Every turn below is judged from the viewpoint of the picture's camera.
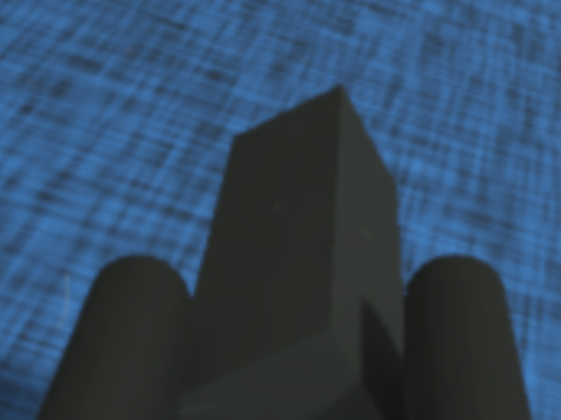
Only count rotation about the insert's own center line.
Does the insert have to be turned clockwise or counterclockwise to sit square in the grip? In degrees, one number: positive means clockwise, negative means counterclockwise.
27
